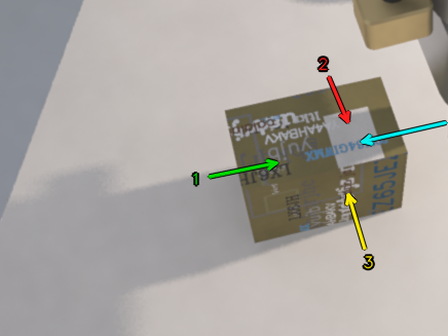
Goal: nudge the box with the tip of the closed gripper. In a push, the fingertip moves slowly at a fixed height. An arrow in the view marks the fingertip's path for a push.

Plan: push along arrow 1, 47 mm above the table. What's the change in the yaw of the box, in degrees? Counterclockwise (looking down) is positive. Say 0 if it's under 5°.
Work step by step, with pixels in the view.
The push goes from (209, 176) to (276, 162).
In the view, it goes mostly right.
The center of mass is at (316, 161). Projected to the push's height, it's at (316, 154).
The push's line passes through the center of mass.
Pushing right, through the center of mass, slides it with almost no turn.
Answer: 0
